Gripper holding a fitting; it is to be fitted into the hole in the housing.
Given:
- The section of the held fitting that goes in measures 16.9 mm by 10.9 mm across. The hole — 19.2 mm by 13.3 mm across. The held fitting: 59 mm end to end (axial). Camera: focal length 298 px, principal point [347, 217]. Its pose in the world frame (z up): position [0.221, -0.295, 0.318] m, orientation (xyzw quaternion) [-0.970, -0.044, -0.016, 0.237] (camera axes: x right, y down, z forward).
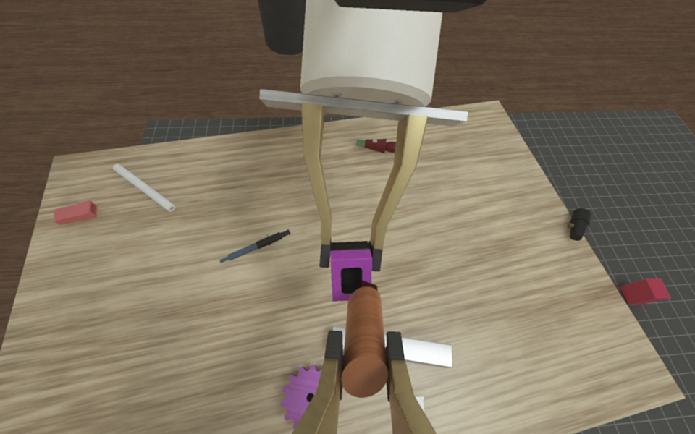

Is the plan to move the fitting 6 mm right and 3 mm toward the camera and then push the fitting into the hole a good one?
No. That move goes the wrong way. Tilt the fitting's rear end 5 degrees right and 4 degrees away from the camera, pivoting on its tip. Turn it 21 degrees counterclockwise, as seen from its rear end. Shift the fitting 6 mm left and 3 mm toward the camera. Then push it straight in.

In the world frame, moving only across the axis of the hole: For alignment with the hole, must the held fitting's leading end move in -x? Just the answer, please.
Yes

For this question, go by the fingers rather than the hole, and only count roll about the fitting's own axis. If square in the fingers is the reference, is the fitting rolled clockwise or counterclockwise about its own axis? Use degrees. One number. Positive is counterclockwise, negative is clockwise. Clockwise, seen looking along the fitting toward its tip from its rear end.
-21

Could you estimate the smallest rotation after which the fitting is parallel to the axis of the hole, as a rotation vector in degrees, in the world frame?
[3, 4, 5]

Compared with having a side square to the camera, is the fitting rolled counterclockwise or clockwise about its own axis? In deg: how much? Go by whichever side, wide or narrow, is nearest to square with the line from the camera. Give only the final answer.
Clockwise, 21 degrees

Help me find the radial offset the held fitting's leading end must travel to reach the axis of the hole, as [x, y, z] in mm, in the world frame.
[-6.8, 0.3, 1.3]

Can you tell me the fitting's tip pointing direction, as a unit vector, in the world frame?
[0.03, 0.74, -0.68]
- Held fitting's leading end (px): [364, 293]
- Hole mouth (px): [351, 280]
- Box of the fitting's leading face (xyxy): [351, 279, 377, 306]
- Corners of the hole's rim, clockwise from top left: [340, 268], [362, 267], [362, 293], [341, 294]
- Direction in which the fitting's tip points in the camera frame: [0.05, -0.34, 0.94]
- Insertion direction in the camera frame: [-0.05, -0.40, 0.92]
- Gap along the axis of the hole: 10 mm
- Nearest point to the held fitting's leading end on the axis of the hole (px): [352, 291]
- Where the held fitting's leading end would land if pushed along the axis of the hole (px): [362, 282]
